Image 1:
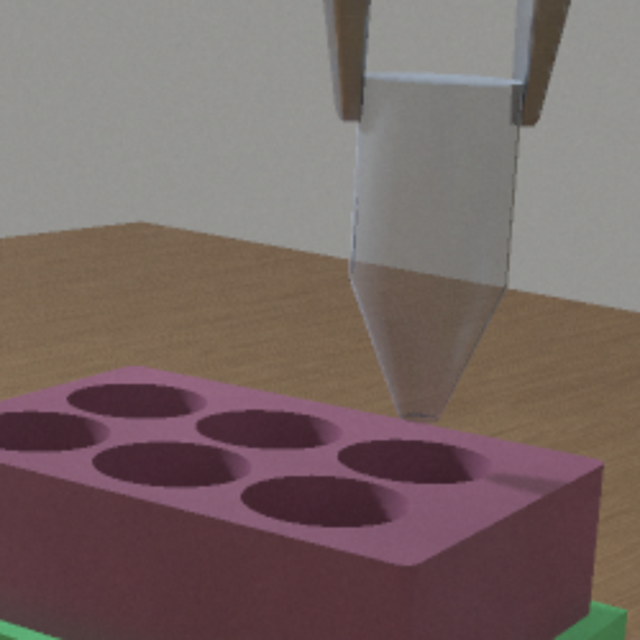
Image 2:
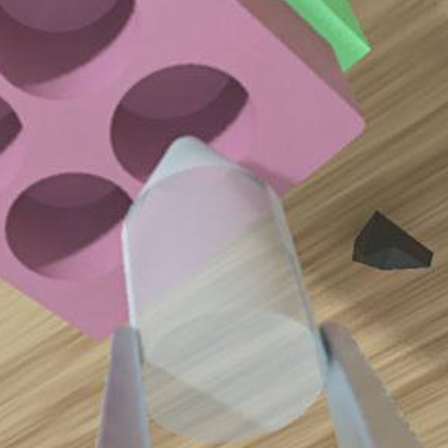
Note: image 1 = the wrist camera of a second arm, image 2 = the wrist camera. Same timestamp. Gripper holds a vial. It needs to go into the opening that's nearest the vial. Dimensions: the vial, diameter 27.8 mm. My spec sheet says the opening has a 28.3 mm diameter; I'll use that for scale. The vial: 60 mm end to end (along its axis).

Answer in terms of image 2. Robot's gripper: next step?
It's lined up and straight, so guide it straight in.
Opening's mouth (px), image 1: [415, 460]
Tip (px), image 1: [418, 418]
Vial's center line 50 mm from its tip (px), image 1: [437, 139]
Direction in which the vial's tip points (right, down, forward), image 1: [-0.04, 0.97, 0.23]
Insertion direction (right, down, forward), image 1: [-0.04, 0.97, 0.23]
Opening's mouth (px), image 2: [182, 129]
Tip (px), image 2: [187, 152]
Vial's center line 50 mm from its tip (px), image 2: [222, 332]
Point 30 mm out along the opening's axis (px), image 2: [201, 223]
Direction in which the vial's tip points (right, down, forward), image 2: [-0.01, -0.69, 0.72]
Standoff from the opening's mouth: 7.9 mm
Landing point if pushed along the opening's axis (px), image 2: [182, 129]
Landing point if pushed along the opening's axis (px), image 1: [415, 460]
